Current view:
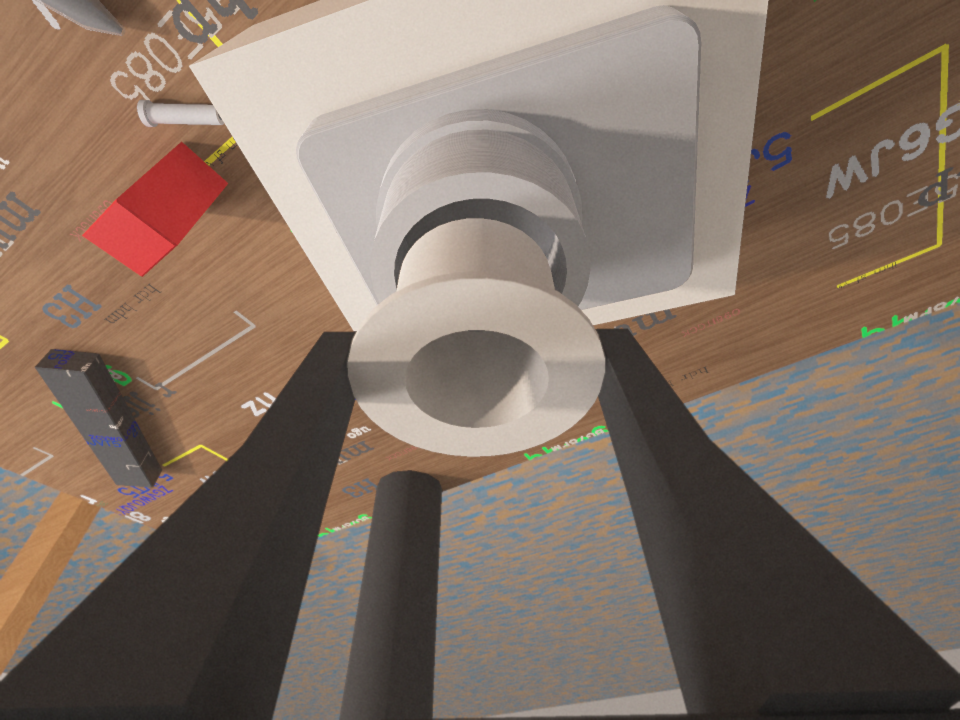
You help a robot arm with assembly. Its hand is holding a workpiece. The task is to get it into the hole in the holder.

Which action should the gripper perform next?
It's lined up and straight, so slide it straight in.
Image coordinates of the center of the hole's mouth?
[480, 279]
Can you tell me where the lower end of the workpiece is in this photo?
[475, 288]
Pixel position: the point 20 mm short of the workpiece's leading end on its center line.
[476, 345]
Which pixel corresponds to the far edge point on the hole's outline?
[481, 343]
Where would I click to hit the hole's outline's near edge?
[479, 198]
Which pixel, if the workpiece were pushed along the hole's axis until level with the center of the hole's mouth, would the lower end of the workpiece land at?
[475, 279]
